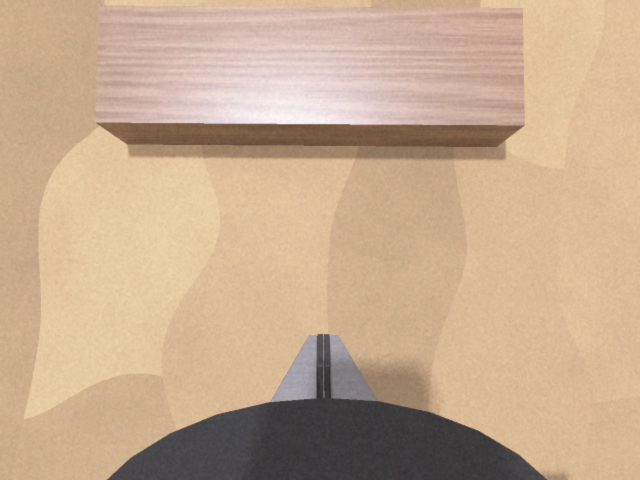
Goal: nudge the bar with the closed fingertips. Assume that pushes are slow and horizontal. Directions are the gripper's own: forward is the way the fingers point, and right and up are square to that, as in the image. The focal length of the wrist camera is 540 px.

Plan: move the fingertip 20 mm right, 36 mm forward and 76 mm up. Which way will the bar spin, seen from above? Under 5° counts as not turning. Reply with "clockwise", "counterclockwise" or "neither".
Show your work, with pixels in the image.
The push goes from (323, 349) to (385, 69).
In the image, it goes mostly up.
The center of mass is at (311, 80).
The push's line passes right of the center of mass.
Pushing up, right of the center of mass, turns it counterclockwise.
Answer: counterclockwise
